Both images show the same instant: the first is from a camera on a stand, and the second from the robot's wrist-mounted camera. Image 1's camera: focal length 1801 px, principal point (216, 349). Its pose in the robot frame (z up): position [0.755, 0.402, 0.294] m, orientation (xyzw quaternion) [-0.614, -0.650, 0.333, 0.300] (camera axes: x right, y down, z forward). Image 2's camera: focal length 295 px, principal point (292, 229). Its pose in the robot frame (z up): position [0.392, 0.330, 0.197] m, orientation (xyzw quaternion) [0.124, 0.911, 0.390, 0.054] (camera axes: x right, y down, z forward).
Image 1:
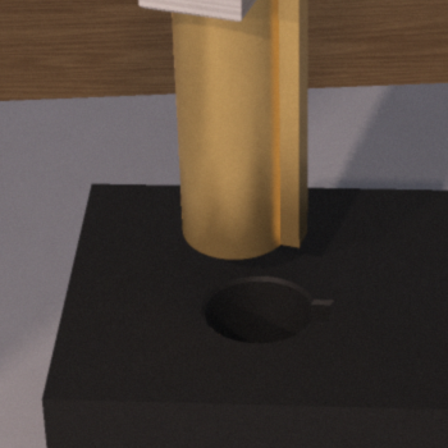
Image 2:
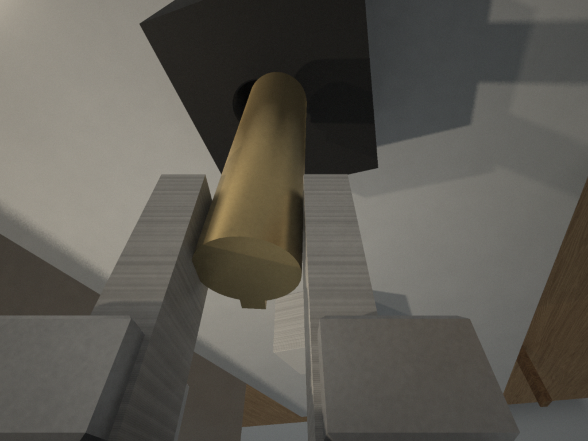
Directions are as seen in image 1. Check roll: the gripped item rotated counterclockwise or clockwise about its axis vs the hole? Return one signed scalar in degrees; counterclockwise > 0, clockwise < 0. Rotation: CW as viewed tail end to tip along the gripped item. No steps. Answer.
-16
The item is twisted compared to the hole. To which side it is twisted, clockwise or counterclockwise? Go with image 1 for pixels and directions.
Clockwise
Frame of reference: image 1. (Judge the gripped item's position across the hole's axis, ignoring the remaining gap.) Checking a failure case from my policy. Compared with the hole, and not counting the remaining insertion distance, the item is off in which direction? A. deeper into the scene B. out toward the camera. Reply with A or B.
A
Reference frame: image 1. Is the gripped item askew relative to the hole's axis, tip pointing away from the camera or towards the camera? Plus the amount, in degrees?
away, 2 degrees
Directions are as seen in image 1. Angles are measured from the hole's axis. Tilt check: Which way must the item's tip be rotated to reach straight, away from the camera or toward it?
The tip must be rotated 2° toward the camera.
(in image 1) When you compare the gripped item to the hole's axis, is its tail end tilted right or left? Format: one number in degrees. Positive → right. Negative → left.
-1
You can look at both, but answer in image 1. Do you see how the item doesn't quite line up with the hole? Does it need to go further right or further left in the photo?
It needs to go further right.
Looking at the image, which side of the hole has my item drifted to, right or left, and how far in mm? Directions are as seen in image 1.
Left, 4.9 mm
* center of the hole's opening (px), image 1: (258, 308)
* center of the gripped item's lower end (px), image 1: (235, 227)
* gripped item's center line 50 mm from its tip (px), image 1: (230, 32)
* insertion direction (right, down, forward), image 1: [0.02, 0.80, 0.60]
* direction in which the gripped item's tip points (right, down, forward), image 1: [0.03, 0.77, 0.63]
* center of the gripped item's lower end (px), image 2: (278, 102)
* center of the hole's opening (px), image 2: (259, 107)
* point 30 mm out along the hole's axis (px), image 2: (254, 139)
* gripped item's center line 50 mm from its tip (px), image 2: (265, 172)
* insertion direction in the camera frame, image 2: [0.00, -0.72, 0.69]
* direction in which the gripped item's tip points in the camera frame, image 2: [0.05, -0.73, 0.69]
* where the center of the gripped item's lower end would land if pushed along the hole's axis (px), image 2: (279, 89)
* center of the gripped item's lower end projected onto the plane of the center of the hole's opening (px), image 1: (236, 279)
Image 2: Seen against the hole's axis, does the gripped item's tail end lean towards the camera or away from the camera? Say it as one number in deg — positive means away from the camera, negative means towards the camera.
1
